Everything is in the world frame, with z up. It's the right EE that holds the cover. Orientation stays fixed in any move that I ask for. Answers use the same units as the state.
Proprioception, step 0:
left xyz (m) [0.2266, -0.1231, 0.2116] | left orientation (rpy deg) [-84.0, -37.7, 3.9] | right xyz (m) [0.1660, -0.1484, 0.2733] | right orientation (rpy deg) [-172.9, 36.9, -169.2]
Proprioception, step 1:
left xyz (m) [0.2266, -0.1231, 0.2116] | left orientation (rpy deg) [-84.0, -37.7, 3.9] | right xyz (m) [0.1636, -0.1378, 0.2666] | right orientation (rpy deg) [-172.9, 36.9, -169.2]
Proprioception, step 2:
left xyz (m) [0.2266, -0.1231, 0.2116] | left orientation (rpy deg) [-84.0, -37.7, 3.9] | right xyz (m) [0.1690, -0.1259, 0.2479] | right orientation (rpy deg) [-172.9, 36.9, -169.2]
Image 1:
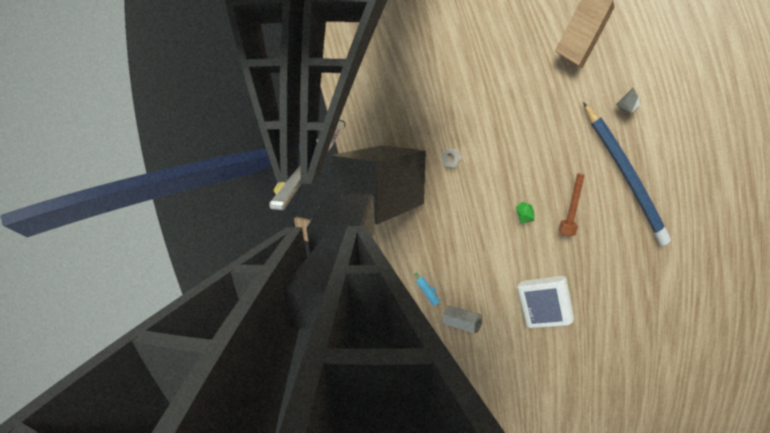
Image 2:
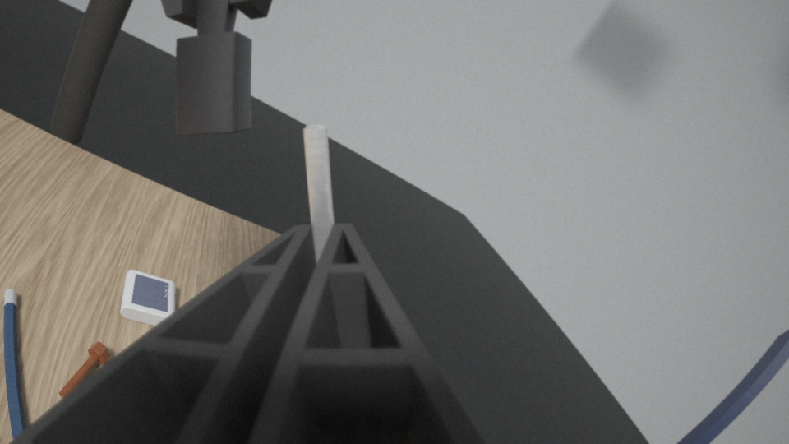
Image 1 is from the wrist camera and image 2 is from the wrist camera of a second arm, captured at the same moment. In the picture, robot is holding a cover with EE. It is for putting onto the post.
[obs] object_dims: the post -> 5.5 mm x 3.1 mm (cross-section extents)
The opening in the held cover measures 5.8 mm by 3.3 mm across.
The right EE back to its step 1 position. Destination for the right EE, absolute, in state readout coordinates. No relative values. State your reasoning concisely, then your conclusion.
Now at [0.1690, -0.1259, 0.2479]
Move by [-0.0054, -0.0119, 0.0187]
x: 0.1690 - 0.0054 = 0.1636
y: -0.1259 - 0.0119 = -0.1378
z: 0.2479 + 0.0187 = 0.2666
Answer: [0.1636, -0.1378, 0.2666]

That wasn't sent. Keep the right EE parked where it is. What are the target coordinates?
[0.1690, -0.1259, 0.2479]
